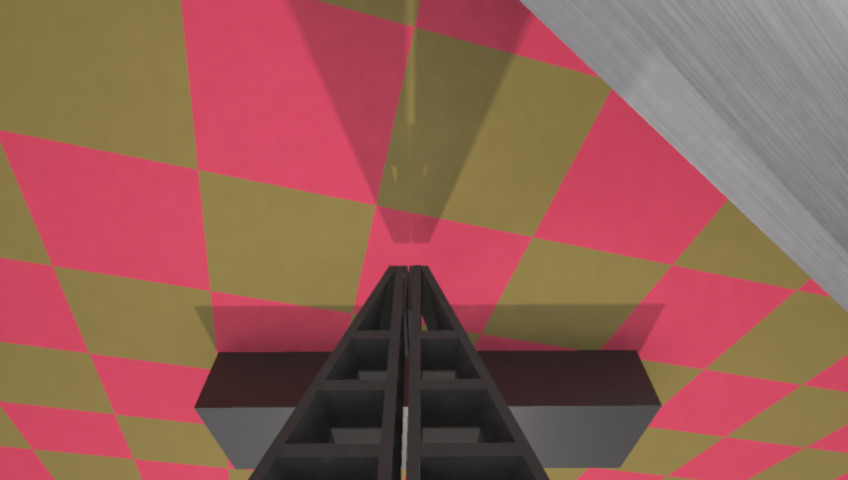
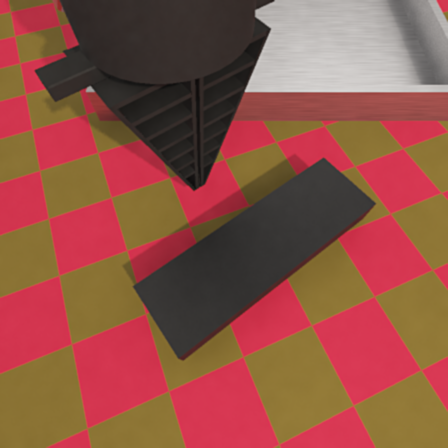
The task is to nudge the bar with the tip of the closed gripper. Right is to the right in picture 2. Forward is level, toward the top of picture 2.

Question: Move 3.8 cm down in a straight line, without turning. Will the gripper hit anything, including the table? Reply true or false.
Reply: true
